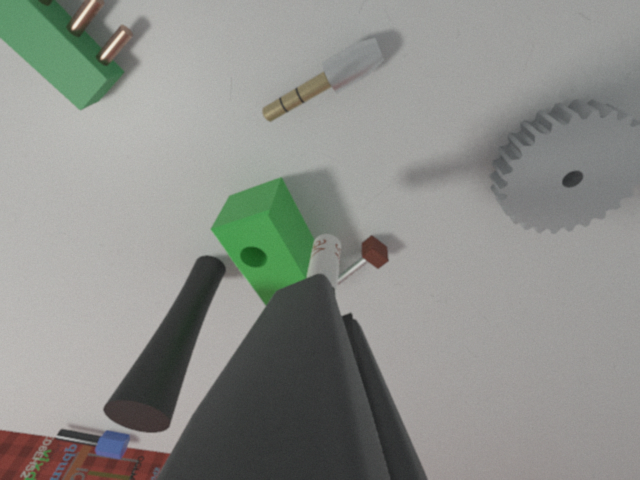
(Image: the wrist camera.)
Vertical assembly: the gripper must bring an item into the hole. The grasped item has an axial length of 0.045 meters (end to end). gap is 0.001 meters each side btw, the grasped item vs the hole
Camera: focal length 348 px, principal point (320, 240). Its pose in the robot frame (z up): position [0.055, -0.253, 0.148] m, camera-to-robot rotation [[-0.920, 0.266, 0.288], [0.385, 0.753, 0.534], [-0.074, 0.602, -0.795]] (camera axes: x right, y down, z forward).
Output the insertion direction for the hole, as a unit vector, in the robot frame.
[0.00, 0.00, -1.00]
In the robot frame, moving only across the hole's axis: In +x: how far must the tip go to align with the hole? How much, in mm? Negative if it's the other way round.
+37.9
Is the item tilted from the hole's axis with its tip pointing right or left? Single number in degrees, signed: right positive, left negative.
+2
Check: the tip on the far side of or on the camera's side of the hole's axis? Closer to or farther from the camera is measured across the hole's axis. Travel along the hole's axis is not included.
camera's side
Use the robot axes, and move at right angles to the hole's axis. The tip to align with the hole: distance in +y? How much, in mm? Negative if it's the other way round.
+3.7
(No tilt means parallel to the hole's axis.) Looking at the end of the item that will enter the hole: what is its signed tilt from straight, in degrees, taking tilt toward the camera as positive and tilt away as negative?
-3°
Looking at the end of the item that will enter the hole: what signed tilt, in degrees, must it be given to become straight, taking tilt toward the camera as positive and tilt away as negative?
3°
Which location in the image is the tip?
(327, 245)
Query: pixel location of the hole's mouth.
(253, 257)
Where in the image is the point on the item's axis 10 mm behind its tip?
(325, 260)
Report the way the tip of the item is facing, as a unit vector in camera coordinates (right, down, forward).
[0.10, -0.55, 0.83]
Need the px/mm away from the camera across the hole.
1.7
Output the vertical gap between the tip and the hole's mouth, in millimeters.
11.7
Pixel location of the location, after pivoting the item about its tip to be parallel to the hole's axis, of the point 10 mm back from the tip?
(325, 262)
